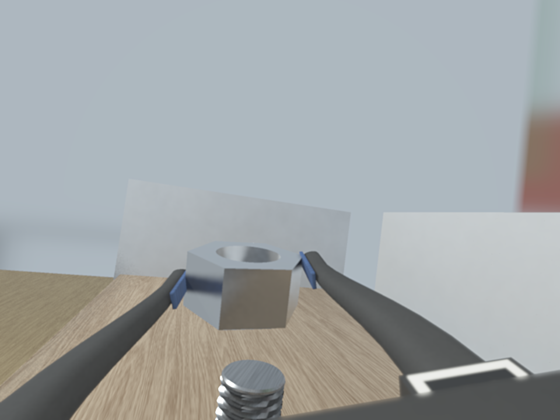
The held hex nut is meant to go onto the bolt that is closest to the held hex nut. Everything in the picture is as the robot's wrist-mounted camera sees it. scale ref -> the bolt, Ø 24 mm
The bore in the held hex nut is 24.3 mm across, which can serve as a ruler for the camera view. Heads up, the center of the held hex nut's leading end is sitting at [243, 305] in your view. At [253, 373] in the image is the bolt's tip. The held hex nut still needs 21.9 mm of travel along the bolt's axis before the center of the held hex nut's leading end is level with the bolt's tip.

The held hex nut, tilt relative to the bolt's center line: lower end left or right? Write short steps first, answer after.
Lower end at [243, 305]
20 mm back along its center line: [248, 254]
If it were straight, that would be at [250, 253]
The difference has a component of 1.4 px left
At about 2.62 px/mm, that's 1.4 / 2.62 = 0.5 mm
Its top leans asin(0.5 / 20) = 1° that way, so its lower end points right
Answer: right

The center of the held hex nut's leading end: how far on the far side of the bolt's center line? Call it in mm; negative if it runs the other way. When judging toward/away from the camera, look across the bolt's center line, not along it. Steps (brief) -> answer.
Lower end at [243, 305], bolt at [253, 373]
Gap along the axis ≈ 21.9 mm
Pushed straight on, it lands at [235, 363]
Its miss has a component of 8.1 px to the far side
Scale that way ≈ 1.27 px/mm
Offset = 8.1 / 1.27 = 6.4 mm
Answer: 6.4

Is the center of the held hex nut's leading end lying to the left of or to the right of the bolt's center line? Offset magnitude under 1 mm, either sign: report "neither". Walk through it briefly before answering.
Lower end at [243, 305], bolt at [253, 373]
Gap along the axis ≈ 21.9 mm
Pushed straight on, it lands at [235, 363]
Its miss has a component of 19.4 px left
Scale that way ≈ 2.7 px/mm
Offset = 19.4 / 2.7 = 7.2 mm
Answer: left

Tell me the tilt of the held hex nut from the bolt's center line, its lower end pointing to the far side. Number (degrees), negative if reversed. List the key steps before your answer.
If it were straight, the held hex nut would be seen about 75° from end-on
It's seen about 67° from end-on
Its top leans 75 - 67 = 8° to the near side, so its lower end points to the far side
Answer: 8

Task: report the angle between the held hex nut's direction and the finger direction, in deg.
91 degrees
